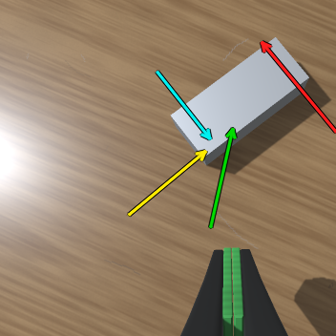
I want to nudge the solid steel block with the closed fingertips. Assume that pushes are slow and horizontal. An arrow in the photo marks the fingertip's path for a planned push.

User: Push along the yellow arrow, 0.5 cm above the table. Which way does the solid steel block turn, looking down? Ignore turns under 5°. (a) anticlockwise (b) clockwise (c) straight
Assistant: c
